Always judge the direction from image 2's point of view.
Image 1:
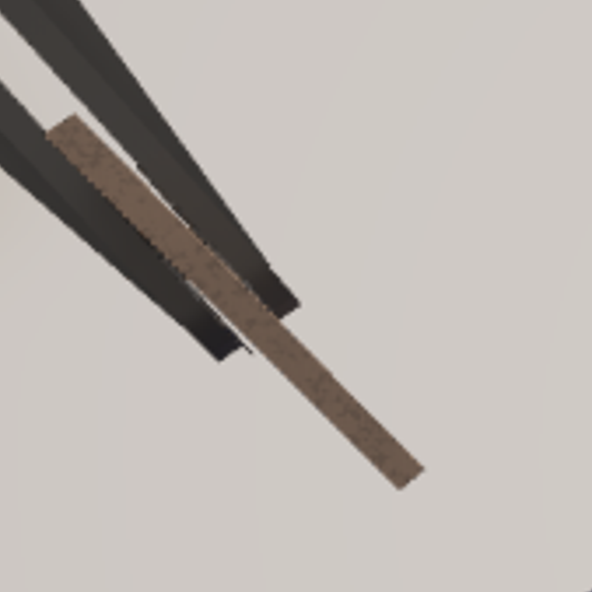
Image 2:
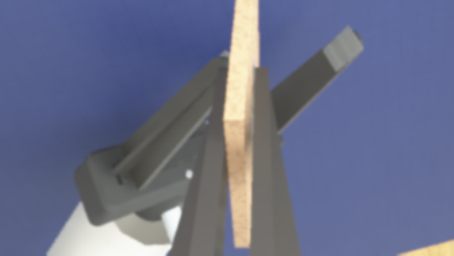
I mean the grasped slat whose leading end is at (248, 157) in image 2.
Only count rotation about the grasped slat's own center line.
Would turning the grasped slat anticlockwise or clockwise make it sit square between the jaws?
Anticlockwise
